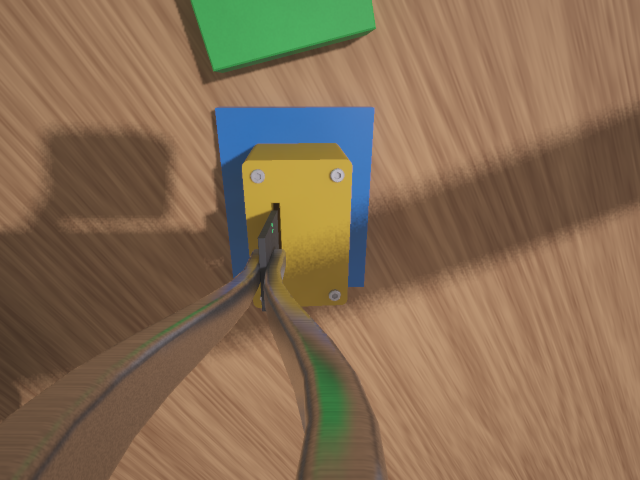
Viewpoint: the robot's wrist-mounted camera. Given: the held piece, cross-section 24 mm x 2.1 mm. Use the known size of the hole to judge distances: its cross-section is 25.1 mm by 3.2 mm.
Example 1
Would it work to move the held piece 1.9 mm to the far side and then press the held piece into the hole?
Not yet. That move goes the wrong way. Tilt the held piece's tail end 4 degrees right and 4 degrees to the far side, pivoting on its leading end. Move the held piece 1.9 mm to the near side. Then push it straight in.
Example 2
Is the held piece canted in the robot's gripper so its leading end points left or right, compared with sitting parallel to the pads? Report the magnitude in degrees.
0 degrees
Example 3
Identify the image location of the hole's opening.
[276, 234]
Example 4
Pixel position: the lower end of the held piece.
[275, 240]
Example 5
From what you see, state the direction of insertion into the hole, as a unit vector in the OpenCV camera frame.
[-0.07, -0.40, 0.91]
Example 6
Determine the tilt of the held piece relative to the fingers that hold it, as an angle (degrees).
0
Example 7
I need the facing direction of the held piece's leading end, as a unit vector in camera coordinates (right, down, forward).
[0.00, -0.33, 0.94]
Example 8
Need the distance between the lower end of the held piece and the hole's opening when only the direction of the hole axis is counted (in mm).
1.8
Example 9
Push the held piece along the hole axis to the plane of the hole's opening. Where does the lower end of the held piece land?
[276, 238]
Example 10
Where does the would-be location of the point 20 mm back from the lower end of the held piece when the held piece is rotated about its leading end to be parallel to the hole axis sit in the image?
[273, 264]
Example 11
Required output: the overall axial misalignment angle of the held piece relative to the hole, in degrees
6
